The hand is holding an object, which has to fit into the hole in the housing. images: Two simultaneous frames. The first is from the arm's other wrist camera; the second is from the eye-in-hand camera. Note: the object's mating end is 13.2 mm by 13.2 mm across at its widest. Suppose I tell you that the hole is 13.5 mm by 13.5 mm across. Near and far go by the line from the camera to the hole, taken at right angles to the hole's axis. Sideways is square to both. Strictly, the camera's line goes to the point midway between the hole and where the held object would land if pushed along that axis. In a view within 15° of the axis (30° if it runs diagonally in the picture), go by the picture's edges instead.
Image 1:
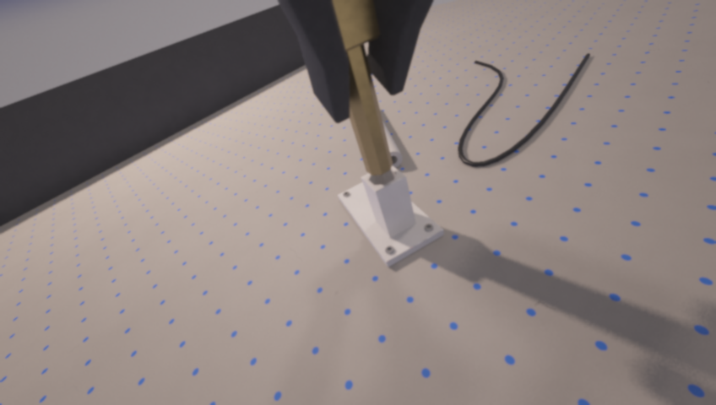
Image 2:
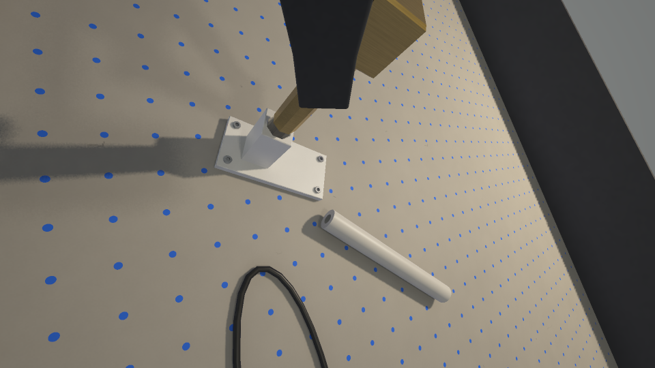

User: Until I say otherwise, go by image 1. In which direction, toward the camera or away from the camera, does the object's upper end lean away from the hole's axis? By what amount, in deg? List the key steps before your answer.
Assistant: If it were straight, the object would be seen about 58° from end-on
It's seen about 58° from end-on
Its upper end leans 58 - 58 = 0°
Final answer: 0 deg
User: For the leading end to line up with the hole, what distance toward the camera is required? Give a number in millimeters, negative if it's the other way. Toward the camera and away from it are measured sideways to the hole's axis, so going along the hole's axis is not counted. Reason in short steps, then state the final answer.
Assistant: Image 1: leading end at (379, 167), hole at (382, 176)
Image 2: leading end at (284, 122), hole at (279, 126)
Let g be the gap along the axis, d the offset away from image 1's camera, and s the offset to the right in image 1
s ≈ -0.3 mm
In image 1 it looks 4.6 mm out along the axis: 0.83 g + 0.56 d = 4.6
In image 2 it looks 0.7 mm across the axis (right is positive): 1.0 d + 0.08 s = 0.7
Solving: g = 5.1 mm, d = 0.7 mm
Final answer: 0.7
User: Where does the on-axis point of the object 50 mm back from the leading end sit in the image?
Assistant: (351, 67)
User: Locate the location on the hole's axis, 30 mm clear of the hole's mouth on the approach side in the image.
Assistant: (368, 124)
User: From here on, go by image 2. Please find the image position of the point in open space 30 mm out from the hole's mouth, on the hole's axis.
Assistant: (306, 96)
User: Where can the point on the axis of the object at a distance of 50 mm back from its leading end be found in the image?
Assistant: (338, 61)
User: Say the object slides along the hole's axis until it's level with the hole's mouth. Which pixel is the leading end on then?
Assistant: (280, 127)
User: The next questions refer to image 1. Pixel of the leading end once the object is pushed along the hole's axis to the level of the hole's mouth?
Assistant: (381, 175)
